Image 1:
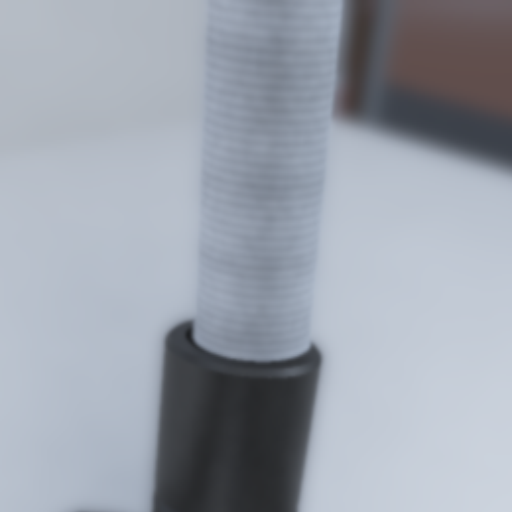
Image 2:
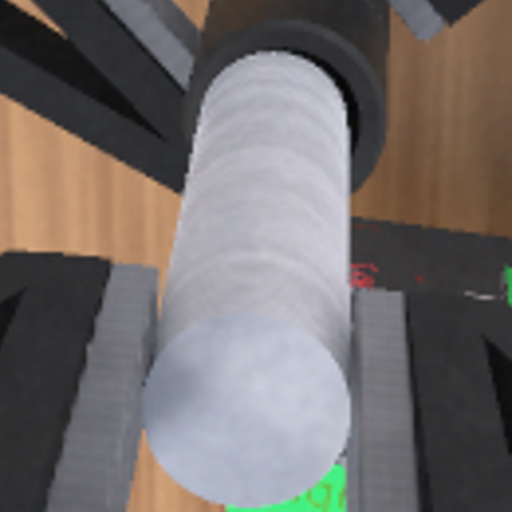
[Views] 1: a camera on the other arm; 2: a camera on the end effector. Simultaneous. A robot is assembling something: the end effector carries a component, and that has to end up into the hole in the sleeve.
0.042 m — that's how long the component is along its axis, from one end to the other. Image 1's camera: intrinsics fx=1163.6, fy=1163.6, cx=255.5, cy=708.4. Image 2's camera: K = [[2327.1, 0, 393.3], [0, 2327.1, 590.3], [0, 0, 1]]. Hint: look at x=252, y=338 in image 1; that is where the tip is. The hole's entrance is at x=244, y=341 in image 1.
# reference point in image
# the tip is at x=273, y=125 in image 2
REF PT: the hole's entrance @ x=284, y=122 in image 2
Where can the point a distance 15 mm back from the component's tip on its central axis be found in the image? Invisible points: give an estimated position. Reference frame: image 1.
x=268, y=98

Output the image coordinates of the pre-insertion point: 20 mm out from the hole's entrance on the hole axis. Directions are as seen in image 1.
x=283, y=9

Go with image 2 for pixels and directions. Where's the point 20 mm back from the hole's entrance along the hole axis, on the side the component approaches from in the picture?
x=266, y=256

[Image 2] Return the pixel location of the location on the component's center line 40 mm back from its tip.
x=248, y=393

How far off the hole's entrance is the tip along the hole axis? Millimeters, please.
0 mm

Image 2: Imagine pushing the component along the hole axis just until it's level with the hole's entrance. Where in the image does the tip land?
x=274, y=123

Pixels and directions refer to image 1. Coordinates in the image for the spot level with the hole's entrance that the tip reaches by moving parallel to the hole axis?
x=251, y=343

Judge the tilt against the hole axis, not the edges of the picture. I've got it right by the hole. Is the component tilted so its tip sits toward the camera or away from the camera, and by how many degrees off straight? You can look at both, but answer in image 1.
Tip away from the camera, 2°

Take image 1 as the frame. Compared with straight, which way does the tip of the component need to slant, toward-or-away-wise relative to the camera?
Toward the camera

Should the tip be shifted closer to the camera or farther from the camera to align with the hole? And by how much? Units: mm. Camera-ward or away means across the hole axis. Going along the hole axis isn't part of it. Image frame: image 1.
0 mm

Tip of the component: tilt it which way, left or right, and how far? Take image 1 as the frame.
3° to the left

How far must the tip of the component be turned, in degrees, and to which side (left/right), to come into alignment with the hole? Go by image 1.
3 degrees, left

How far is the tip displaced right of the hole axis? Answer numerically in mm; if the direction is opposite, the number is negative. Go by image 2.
-1
